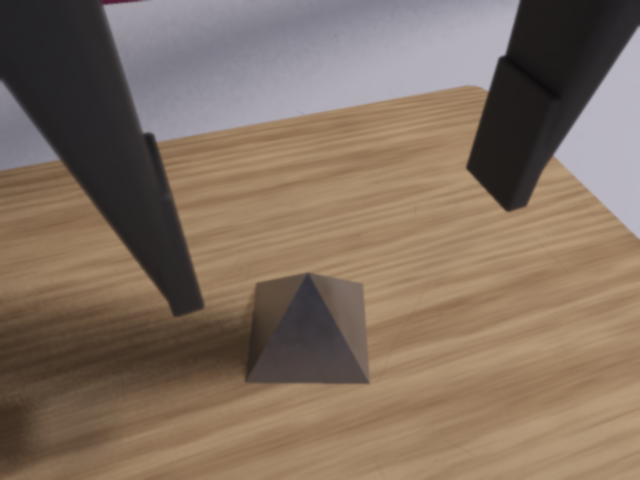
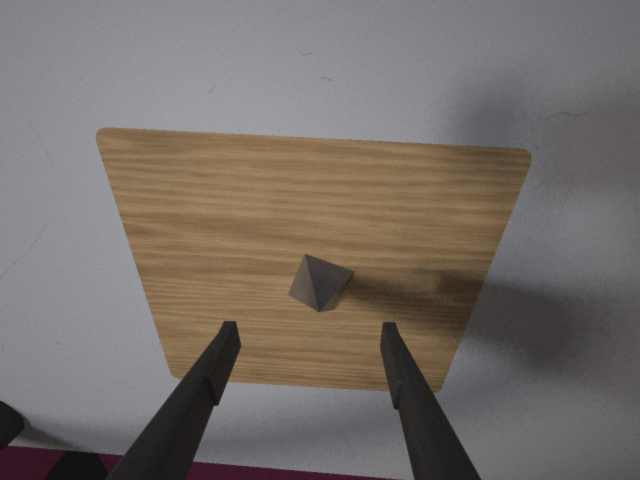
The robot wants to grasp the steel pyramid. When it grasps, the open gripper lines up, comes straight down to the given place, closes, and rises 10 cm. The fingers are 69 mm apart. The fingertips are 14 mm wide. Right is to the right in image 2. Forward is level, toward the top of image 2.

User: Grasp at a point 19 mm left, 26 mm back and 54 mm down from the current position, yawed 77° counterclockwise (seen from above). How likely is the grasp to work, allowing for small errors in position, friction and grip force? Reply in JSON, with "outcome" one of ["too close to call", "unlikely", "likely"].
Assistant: {"outcome": "unlikely"}
